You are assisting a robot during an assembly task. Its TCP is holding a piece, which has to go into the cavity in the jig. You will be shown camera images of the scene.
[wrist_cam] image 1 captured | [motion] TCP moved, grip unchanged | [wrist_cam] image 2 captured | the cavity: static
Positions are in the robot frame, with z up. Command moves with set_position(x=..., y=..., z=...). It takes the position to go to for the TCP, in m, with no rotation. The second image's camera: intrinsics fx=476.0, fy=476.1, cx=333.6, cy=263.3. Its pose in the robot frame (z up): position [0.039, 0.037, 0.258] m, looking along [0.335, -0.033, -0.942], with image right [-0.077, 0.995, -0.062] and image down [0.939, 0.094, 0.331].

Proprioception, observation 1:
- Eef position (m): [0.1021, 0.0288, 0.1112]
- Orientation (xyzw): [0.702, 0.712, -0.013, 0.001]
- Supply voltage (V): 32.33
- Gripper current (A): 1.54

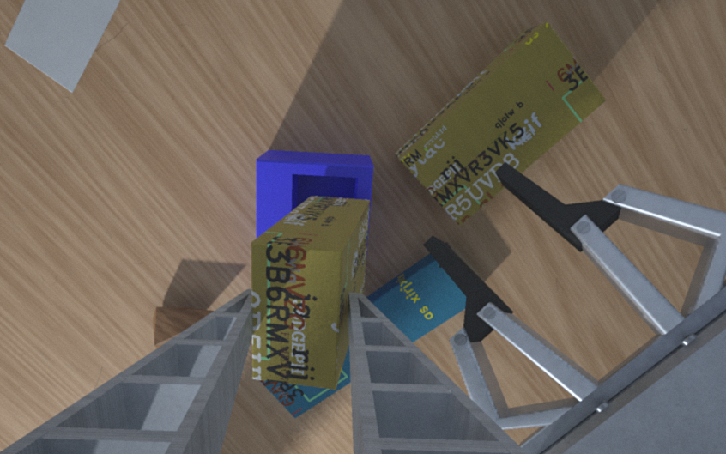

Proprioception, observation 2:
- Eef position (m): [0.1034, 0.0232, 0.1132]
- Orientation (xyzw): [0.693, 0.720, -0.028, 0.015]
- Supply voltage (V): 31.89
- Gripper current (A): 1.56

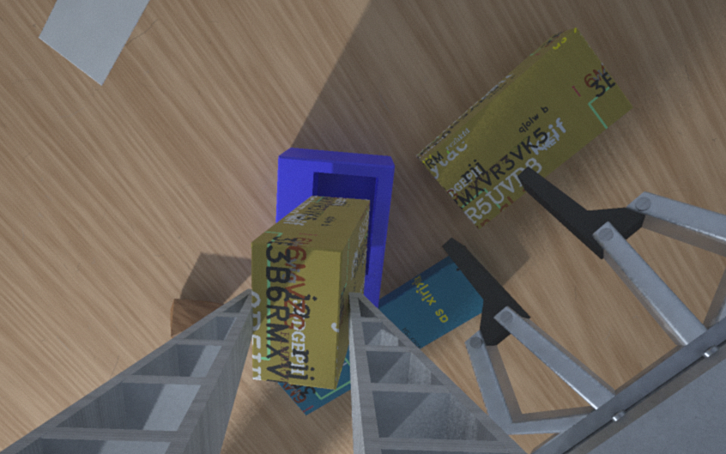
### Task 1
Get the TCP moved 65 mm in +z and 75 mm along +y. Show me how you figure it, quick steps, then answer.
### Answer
Now at [0.1034, 0.0232, 0.1132]
Move by [0.0000, 0.0750, 0.0650]
x: 0.1034 + 0.0000 = 0.1034
y: 0.0232 + 0.0750 = 0.0982
z: 0.1132 + 0.0650 = 0.1782
Final answer: set_position(x=0.1034, y=0.0982, z=0.1782)

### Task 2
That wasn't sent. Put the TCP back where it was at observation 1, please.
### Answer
set_position(x=0.1021, y=0.0288, z=0.1112)
